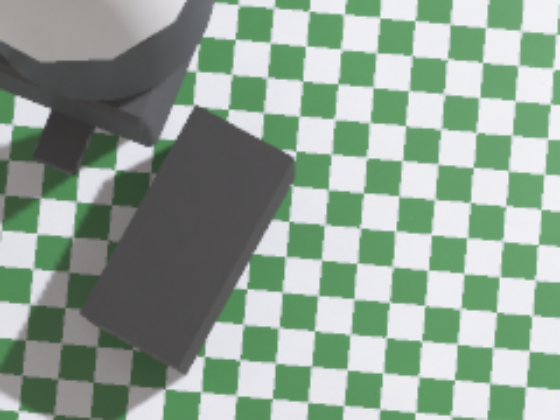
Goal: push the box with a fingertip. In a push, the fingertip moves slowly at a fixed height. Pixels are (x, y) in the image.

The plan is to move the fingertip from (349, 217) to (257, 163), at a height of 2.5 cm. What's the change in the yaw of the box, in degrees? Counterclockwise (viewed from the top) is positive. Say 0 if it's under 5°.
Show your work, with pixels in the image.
In the image, it goes mostly left.
The center of mass is at (190, 243).
The push's line passes above the center of mass.
Pushing left, above the center of mass, turns it counterclockwise.
Answer: 18
